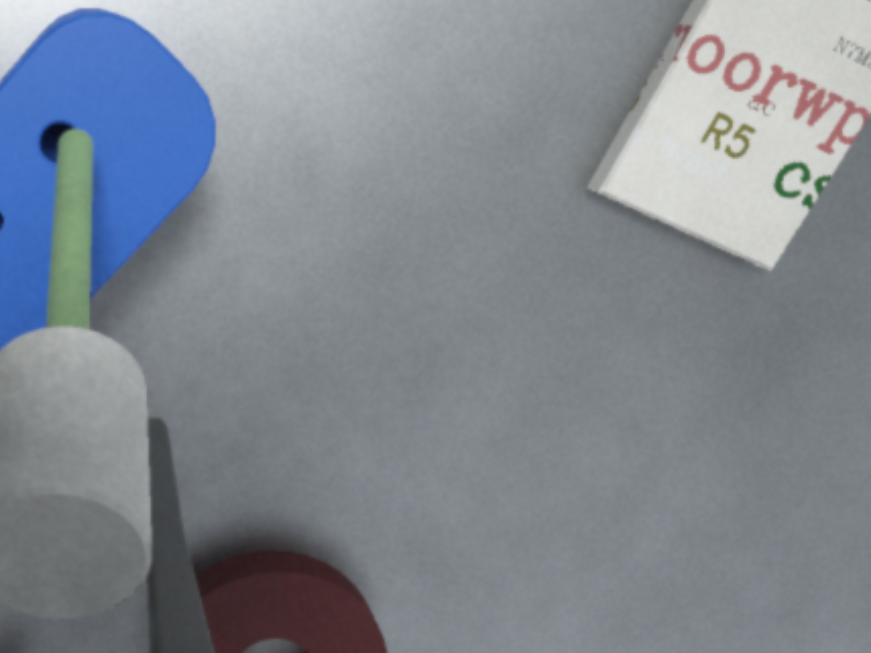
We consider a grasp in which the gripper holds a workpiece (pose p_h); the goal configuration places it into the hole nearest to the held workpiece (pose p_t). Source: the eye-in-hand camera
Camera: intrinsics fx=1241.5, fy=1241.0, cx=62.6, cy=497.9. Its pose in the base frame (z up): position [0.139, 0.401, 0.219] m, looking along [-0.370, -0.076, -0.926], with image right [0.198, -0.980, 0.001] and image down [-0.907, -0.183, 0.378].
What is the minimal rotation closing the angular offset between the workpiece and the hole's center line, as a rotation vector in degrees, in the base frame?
[-2, 20, 0]
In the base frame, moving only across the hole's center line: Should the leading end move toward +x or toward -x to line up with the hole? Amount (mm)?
-x, 2 mm
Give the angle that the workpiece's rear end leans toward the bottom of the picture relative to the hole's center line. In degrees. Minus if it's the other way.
+20
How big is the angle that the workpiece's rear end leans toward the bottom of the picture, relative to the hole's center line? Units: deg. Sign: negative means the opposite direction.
+20
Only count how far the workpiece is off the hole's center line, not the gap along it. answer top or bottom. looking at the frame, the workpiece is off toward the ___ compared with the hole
top
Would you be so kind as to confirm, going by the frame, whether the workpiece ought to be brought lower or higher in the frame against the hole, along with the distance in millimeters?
Lower, 1 mm
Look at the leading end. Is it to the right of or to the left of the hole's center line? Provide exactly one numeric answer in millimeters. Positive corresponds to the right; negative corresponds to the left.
+2
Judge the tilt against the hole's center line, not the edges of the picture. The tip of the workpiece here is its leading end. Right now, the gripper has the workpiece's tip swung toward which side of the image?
Right
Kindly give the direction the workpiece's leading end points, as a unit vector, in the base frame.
[0.35, 0.04, -0.94]
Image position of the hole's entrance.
[59, 143]
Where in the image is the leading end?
[75, 145]
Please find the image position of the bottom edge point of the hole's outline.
[59, 163]
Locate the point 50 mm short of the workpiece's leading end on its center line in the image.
[64, 395]
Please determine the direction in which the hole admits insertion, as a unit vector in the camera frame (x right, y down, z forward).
[0.00, -0.38, 0.93]
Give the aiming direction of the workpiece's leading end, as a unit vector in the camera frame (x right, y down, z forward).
[0.03, -0.68, 0.74]
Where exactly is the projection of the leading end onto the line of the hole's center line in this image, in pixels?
[59, 155]
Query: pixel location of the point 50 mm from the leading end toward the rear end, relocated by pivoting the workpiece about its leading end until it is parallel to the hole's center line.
[81, 212]
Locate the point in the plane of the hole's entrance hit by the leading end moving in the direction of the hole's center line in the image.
[74, 134]
